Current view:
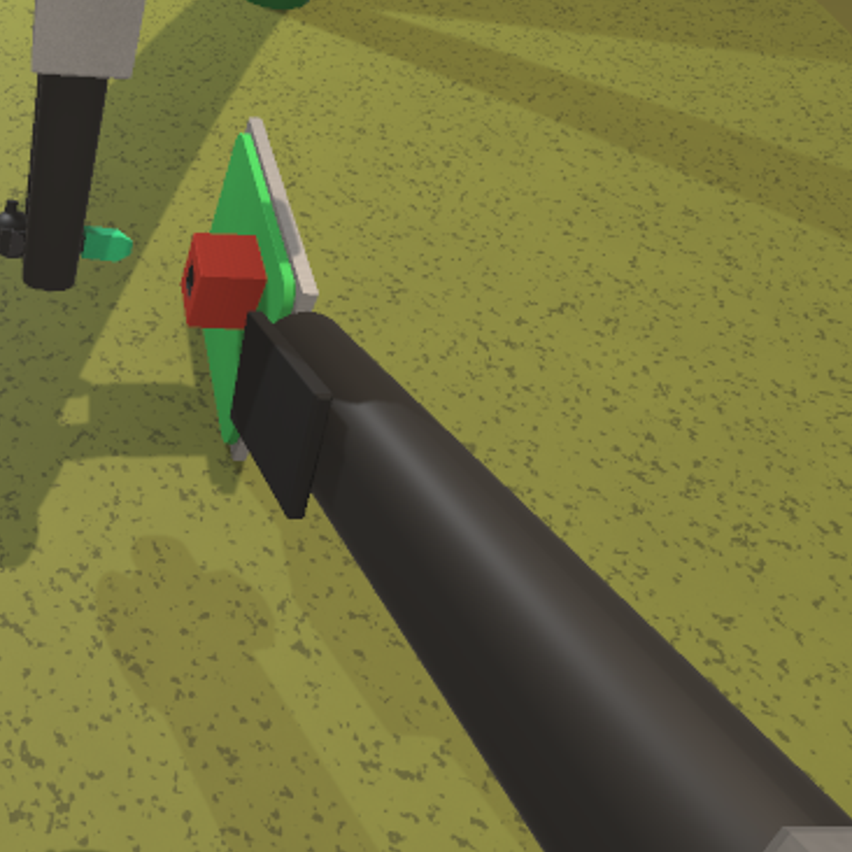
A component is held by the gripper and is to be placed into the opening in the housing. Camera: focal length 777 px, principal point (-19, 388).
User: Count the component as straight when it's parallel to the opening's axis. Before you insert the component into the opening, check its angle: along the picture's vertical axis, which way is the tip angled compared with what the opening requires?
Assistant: Down
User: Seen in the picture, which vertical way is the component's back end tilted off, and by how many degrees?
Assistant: Up, 3.2°
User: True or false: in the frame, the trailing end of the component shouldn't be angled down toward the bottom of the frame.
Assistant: False
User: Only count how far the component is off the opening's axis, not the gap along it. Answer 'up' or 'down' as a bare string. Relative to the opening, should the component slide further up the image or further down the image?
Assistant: down
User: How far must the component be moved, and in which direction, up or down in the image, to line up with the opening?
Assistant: 10.0 mm down
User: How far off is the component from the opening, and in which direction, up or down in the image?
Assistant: 10.0 mm up
